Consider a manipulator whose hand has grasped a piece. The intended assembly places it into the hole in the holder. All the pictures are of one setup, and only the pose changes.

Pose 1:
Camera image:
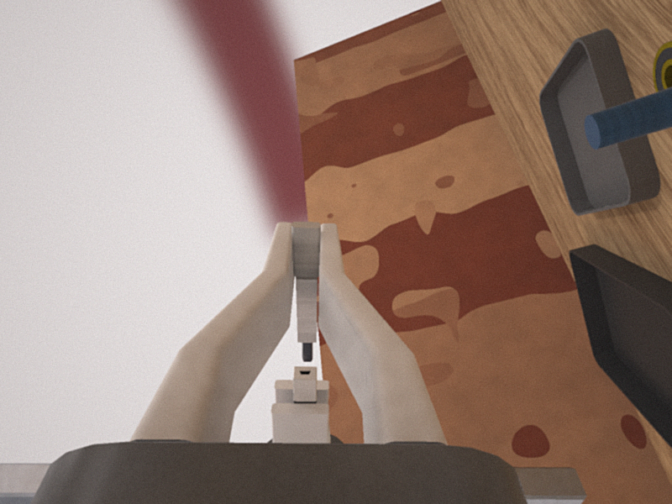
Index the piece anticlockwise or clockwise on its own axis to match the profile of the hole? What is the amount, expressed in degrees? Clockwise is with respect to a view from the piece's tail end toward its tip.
0°
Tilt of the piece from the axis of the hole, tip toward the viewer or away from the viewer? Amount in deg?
0°
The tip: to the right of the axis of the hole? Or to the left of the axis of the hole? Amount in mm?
1.1 mm right
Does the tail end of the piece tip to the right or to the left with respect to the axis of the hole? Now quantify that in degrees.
0°

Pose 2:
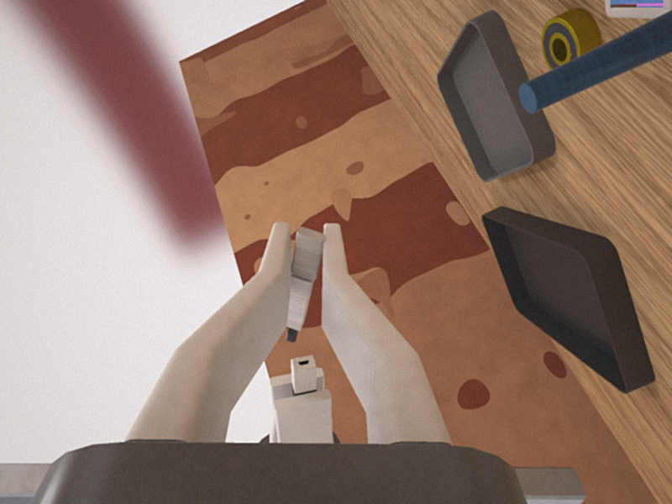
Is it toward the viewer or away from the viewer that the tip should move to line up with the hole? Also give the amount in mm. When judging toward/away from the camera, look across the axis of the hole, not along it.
7.0 mm toward
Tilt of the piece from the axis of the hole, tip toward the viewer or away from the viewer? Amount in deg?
12° away
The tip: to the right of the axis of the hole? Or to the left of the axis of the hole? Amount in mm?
5.1 mm left
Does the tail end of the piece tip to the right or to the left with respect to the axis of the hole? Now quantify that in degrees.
7° right

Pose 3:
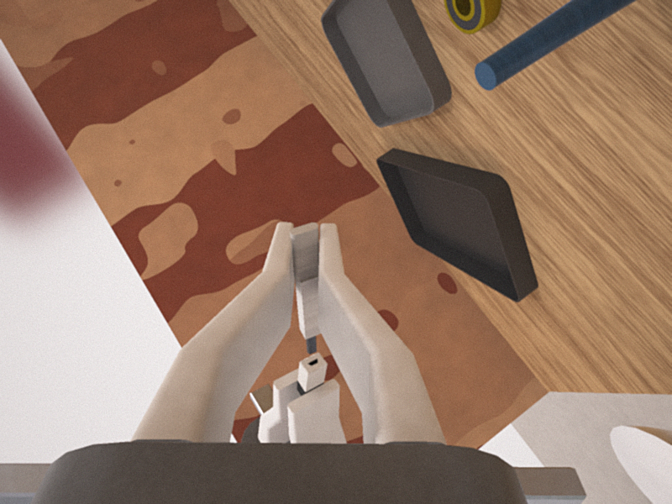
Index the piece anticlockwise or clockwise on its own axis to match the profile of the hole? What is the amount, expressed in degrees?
8° anticlockwise
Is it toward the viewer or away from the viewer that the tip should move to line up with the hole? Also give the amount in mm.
1.1 mm toward
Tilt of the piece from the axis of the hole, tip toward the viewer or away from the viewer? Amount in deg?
1° toward
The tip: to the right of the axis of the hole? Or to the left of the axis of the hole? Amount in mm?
1.0 mm left
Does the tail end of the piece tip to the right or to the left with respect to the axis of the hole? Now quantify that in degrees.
7° left

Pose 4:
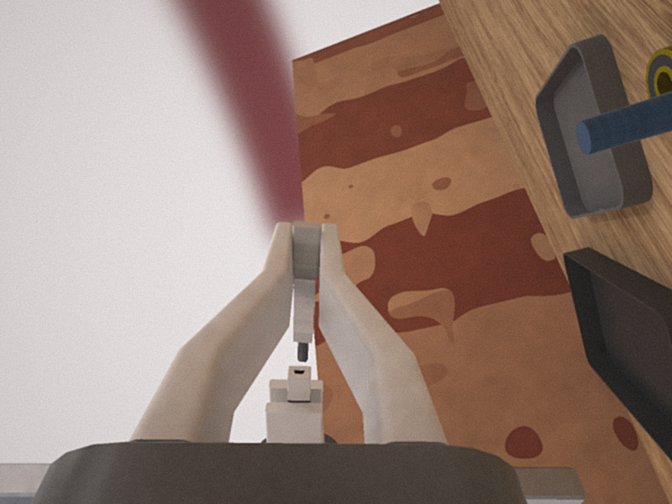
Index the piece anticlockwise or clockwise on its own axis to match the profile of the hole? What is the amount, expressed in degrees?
4° anticlockwise
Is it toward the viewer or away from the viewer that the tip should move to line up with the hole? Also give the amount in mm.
1.6 mm away
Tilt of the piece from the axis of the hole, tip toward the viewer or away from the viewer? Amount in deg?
0°
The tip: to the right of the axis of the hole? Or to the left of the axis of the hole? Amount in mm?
1.3 mm right
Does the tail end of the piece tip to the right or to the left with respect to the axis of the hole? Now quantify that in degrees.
1° right

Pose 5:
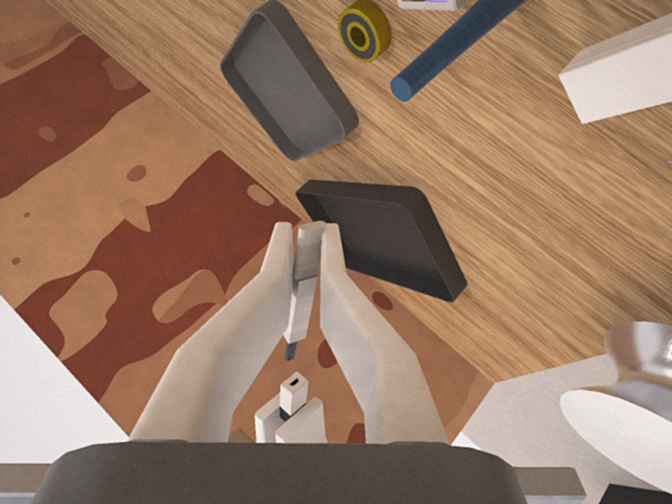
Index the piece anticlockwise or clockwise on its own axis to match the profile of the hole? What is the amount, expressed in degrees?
17° anticlockwise
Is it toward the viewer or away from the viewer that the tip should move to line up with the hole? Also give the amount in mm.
2.7 mm toward
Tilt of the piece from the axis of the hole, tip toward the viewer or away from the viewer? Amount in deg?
0°
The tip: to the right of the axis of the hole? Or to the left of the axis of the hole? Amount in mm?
2.5 mm left
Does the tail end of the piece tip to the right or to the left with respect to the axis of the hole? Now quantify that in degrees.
4° right

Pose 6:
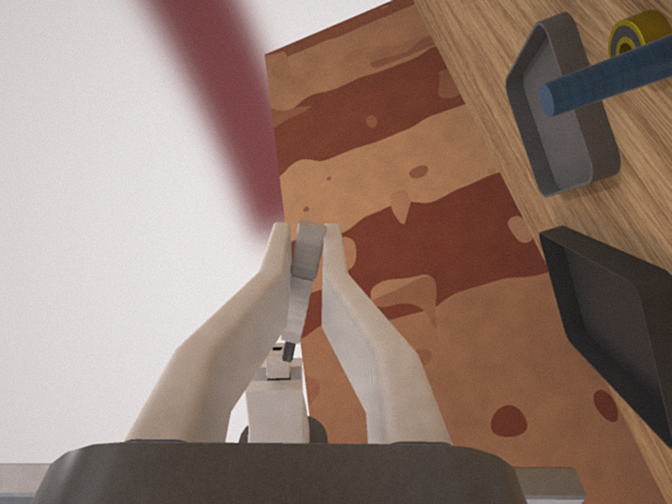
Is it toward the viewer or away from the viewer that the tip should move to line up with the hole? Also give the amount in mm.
7.7 mm away
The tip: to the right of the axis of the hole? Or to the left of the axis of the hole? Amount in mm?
3.6 mm right
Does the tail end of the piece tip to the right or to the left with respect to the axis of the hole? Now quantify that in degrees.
9° right

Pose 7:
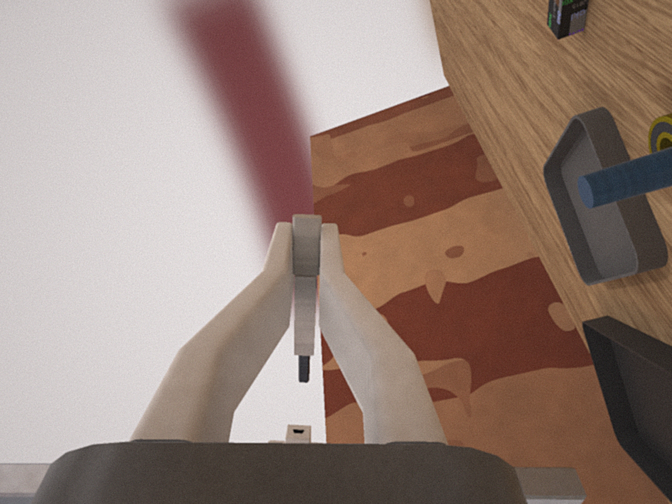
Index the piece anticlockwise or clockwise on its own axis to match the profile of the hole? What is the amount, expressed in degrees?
2° clockwise
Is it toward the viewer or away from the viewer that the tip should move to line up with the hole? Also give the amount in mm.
3.6 mm toward
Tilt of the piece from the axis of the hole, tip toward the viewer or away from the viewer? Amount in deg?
4° toward
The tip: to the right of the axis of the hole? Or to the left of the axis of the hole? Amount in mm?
1.9 mm right
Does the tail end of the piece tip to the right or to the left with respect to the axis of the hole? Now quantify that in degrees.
1° right

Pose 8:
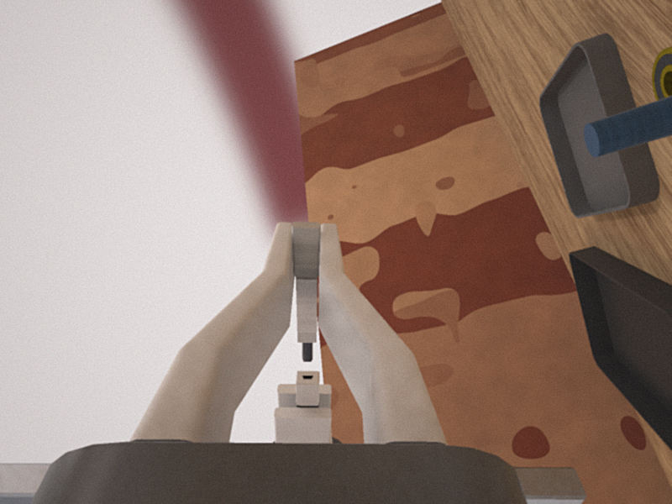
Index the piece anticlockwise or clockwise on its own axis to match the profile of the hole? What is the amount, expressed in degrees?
0°
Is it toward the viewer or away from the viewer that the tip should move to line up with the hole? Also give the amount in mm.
0.0 mm
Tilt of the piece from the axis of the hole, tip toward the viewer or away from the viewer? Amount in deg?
0°
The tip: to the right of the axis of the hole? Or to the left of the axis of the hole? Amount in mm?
0.0 mm
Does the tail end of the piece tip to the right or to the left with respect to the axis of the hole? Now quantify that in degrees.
0°
